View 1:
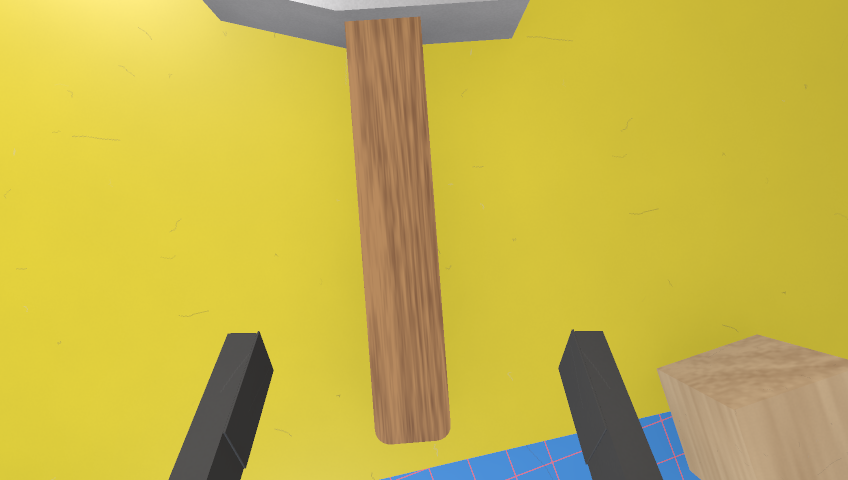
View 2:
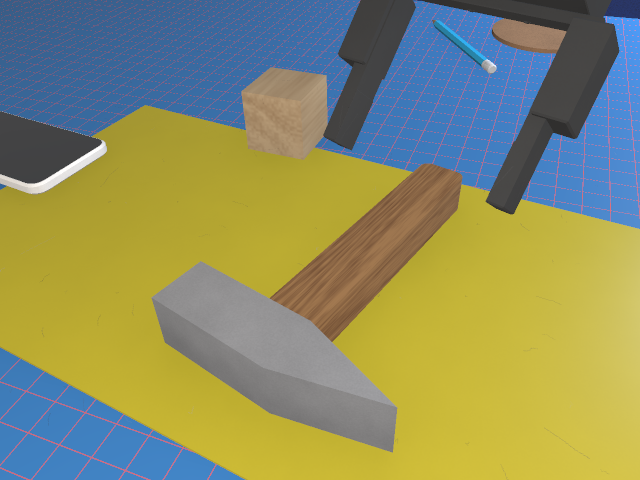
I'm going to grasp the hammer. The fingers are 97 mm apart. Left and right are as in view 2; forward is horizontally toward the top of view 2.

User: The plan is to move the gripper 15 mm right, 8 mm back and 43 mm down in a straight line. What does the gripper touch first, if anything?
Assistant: The table
